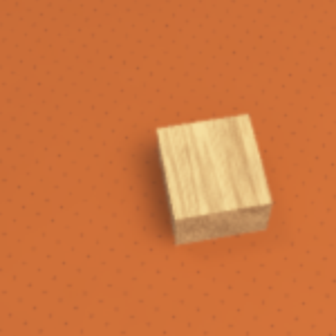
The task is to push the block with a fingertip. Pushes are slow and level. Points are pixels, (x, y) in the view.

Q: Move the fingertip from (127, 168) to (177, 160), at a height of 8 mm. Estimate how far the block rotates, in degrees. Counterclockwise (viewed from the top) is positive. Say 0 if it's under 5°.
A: -25
